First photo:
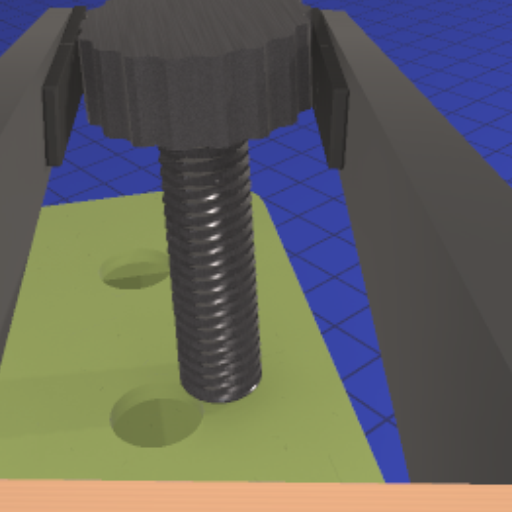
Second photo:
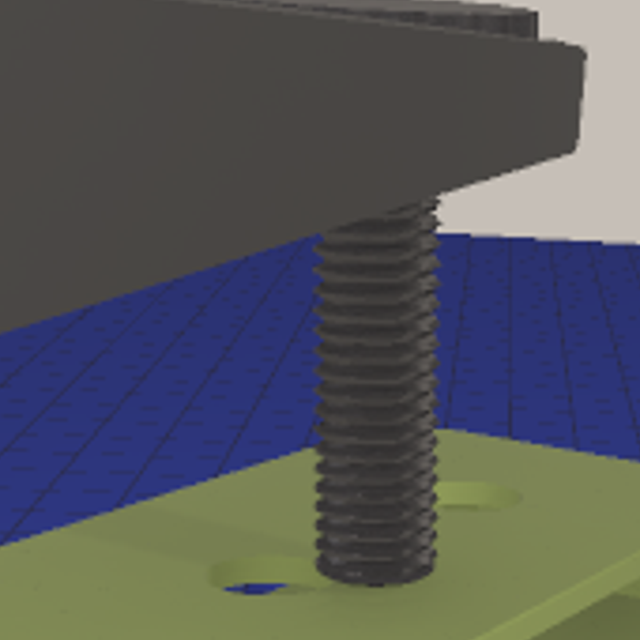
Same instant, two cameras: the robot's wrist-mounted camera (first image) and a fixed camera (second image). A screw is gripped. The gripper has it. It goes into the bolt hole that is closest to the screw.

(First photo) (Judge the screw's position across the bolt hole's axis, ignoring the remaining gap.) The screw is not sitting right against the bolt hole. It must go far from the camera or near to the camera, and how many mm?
Near to the camera, by 5.8 mm.
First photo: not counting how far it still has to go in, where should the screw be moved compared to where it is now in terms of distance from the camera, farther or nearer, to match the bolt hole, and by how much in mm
nearer, 5.8 mm
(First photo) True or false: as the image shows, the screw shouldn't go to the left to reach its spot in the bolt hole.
False
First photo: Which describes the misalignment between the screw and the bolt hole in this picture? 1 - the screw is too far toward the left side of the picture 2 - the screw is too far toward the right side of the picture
2
